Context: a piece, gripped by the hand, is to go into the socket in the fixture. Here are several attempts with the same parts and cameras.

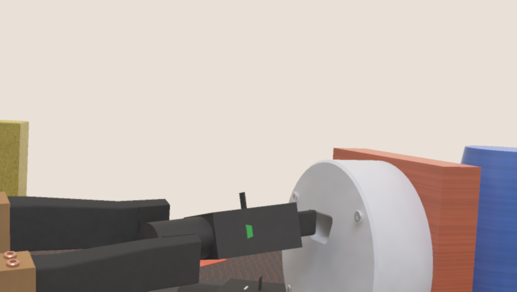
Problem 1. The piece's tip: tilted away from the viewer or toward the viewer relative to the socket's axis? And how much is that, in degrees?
1° toward
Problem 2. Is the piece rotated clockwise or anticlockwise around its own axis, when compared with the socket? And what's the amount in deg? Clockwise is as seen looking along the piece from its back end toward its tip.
12° anticlockwise
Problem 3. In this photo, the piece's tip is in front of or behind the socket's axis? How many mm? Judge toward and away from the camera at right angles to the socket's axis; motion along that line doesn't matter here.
0.5 mm in front
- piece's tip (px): (307, 223)
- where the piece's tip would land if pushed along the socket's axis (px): (319, 222)

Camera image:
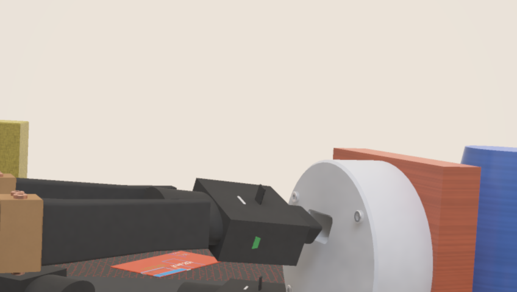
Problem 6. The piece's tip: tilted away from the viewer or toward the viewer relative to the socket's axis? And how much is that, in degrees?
6° away
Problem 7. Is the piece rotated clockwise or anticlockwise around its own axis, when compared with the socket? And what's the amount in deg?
18° clockwise
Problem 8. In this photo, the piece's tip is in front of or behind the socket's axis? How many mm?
0.0 mm
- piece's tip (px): (308, 226)
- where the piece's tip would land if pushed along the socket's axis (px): (319, 226)
